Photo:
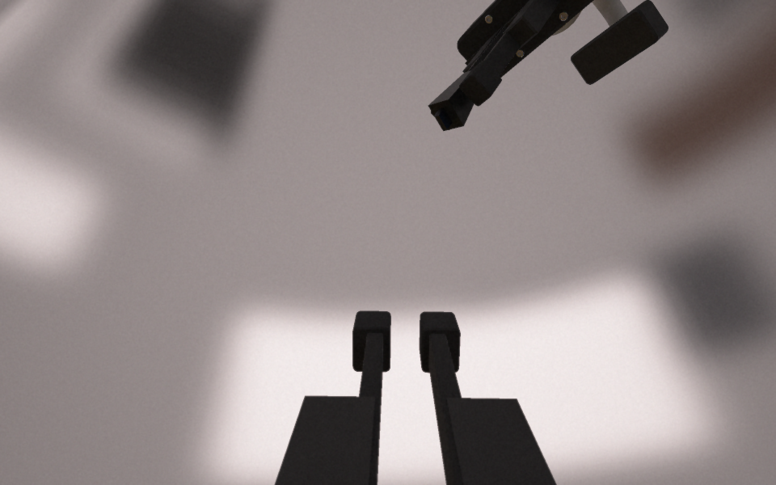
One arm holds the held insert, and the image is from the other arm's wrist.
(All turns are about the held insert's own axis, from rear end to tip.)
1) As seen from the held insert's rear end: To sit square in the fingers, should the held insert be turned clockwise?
yes

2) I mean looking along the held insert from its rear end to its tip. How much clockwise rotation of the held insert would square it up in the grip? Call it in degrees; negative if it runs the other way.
+19

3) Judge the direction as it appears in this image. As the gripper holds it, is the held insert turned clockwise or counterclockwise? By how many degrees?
clockwise, 19 degrees
